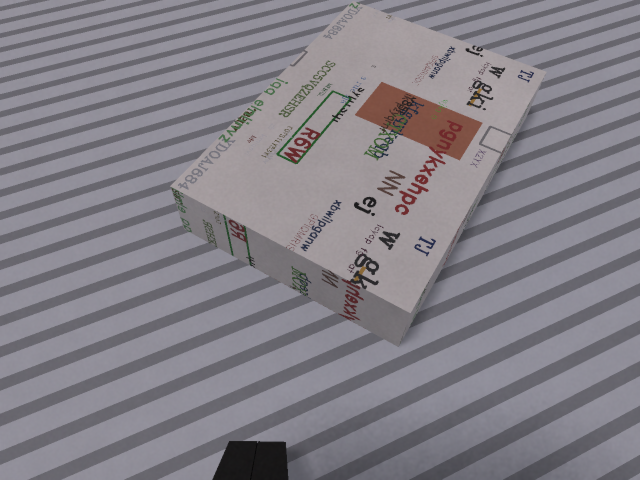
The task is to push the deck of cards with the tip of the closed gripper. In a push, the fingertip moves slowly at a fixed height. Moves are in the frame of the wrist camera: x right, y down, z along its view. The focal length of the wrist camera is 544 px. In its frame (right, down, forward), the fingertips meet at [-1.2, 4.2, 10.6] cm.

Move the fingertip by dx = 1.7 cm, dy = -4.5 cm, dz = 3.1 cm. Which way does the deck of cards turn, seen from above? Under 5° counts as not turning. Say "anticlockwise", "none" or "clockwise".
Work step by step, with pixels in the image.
The push goes from [258, 453] to [340, 225].
In the image, it goes mostly up.
The center of mass is at [372, 147].
The push's line passes through the center of mass.
Pushing up, through the center of mass, slides it with almost no turn.
Answer: none

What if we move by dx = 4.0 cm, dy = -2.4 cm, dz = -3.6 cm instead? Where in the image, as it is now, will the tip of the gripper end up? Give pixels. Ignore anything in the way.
[535, 375]
